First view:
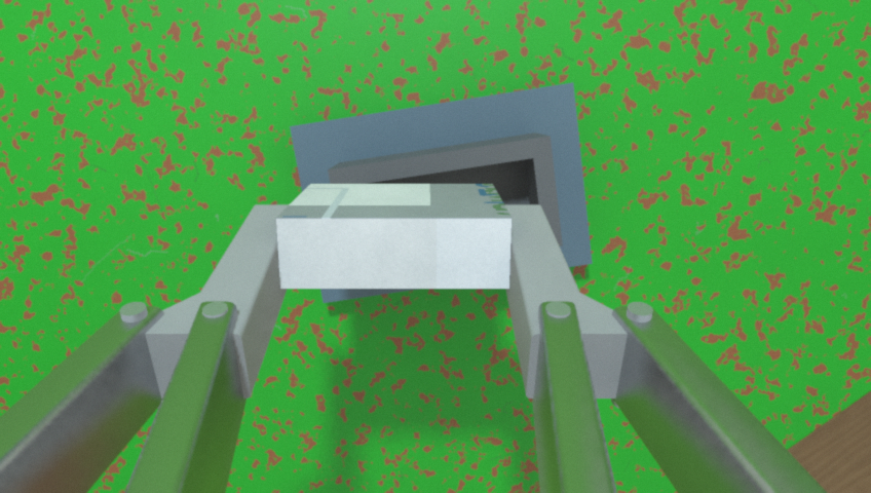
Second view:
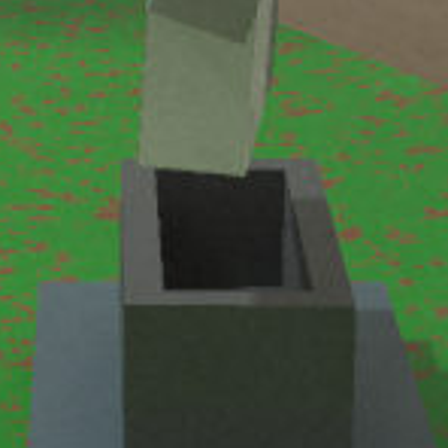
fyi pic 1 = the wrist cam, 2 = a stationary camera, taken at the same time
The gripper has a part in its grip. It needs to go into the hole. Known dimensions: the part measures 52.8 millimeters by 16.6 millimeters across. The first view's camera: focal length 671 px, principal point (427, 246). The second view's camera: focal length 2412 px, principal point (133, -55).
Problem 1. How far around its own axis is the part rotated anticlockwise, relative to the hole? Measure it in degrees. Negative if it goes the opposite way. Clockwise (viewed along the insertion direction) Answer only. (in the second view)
-9
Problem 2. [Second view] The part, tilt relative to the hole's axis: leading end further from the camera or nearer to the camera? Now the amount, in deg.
0 degrees
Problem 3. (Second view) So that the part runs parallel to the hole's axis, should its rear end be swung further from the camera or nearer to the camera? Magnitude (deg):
0 degrees
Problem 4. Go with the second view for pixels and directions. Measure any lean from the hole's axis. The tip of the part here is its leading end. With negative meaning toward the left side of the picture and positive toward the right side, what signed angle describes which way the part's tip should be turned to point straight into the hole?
+3°
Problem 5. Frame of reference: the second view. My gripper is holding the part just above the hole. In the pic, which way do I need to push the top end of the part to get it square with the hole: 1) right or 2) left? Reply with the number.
2
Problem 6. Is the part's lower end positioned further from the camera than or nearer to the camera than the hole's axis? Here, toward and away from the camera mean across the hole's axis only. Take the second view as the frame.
nearer
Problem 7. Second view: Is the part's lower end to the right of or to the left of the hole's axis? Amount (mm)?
4 mm left
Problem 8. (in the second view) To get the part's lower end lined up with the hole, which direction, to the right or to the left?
right
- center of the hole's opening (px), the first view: (446, 208)
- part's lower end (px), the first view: (401, 212)
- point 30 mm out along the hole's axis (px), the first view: (449, 223)
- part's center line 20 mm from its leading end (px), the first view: (399, 227)
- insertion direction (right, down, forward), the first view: [0.00, -0.20, 0.98]
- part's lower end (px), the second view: (208, 119)
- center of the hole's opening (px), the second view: (228, 225)
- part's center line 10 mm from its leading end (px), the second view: (213, 61)
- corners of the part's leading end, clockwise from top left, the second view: (177, 70), (272, 79), (244, 176), (137, 165)
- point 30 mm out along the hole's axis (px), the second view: (231, 56)
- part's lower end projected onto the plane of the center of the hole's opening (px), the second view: (206, 253)
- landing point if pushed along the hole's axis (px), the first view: (404, 201)
